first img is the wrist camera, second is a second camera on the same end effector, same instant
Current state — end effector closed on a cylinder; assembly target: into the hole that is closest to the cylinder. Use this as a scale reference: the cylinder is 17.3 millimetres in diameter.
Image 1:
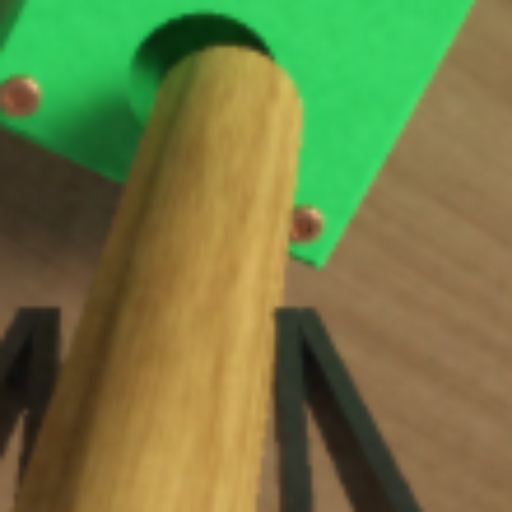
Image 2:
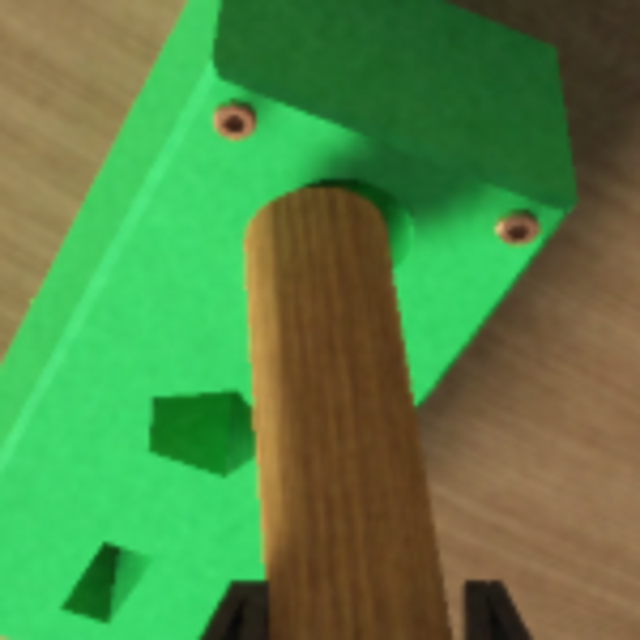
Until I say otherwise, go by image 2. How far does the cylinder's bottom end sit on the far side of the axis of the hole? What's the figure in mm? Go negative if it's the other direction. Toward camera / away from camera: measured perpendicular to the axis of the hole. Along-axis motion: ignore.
-2.4

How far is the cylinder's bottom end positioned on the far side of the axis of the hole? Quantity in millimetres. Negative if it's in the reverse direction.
-2.4

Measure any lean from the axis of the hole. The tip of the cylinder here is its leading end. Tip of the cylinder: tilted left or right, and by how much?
Left by 6°

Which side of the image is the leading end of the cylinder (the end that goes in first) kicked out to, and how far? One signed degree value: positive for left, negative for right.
6°

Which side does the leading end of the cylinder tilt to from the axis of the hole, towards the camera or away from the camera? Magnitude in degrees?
1° away

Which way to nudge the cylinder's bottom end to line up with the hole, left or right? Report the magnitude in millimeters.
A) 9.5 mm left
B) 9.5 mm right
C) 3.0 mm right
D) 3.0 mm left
C
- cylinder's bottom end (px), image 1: [227, 116]
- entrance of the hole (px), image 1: [203, 83]
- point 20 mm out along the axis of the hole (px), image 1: [204, 147]
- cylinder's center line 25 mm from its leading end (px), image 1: [208, 203]
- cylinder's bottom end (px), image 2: [315, 241]
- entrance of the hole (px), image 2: [340, 233]
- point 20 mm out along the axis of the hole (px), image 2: [337, 350]
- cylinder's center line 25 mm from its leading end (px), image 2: [332, 393]
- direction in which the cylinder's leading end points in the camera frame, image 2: [-0.10, -0.51, 0.86]
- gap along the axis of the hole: 4.2 mm
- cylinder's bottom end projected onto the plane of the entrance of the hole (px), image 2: [316, 218]
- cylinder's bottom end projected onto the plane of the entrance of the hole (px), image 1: [227, 103]

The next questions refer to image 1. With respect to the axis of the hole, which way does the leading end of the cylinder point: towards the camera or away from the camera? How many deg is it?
0°
